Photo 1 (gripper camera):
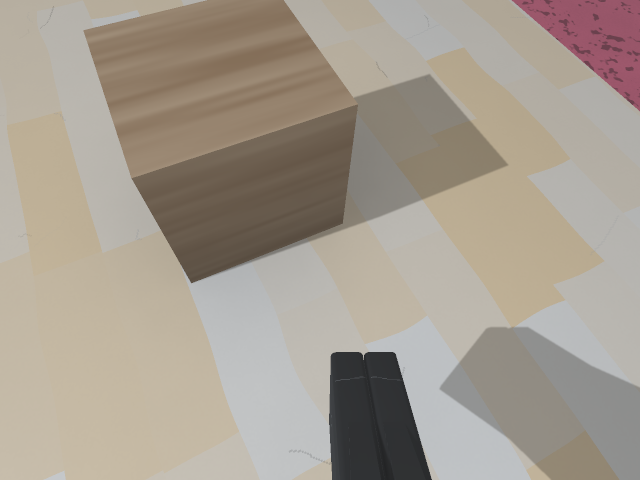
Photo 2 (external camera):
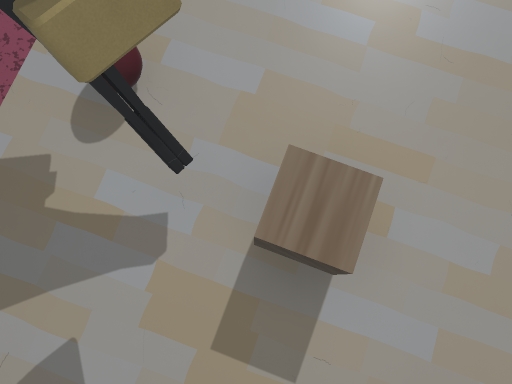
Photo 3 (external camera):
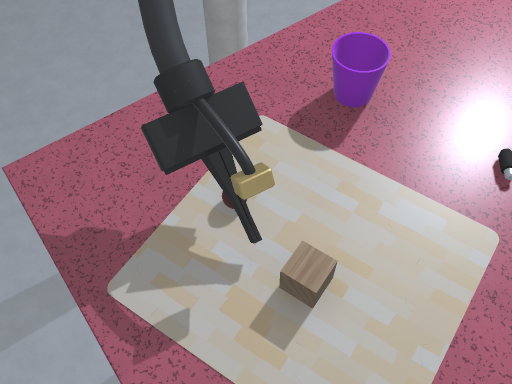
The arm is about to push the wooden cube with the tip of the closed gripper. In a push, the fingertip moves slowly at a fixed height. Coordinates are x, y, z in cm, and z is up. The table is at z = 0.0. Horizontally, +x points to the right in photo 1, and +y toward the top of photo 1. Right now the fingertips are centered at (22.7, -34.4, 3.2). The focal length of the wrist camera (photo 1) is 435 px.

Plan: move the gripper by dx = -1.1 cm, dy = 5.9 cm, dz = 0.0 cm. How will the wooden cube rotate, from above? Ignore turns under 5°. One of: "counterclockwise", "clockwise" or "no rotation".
counterclockwise
